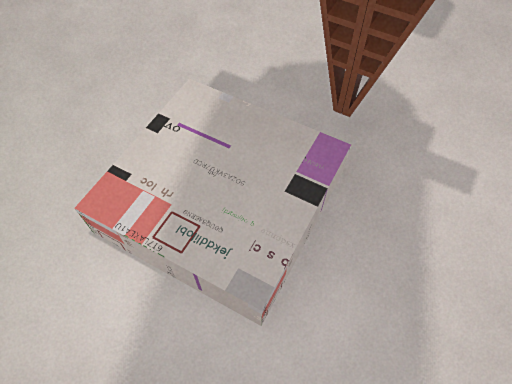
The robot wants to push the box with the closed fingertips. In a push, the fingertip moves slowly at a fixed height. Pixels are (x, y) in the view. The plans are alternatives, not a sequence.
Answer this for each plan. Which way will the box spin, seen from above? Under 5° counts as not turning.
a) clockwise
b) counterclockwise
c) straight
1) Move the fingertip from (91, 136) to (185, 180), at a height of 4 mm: c
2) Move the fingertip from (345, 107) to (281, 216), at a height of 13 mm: a
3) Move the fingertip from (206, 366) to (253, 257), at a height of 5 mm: b
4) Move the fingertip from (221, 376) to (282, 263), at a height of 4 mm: b
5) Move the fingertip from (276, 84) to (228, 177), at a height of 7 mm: c
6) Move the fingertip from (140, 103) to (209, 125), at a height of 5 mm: a
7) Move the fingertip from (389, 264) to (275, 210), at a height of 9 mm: c
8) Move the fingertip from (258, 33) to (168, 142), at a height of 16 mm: b
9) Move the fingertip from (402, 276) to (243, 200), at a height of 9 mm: c
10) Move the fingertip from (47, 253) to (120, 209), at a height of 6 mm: a
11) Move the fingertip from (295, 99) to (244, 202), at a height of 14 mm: a
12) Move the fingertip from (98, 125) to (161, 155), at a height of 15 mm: c
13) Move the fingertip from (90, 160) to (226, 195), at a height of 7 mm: c
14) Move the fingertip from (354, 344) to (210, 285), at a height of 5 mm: a
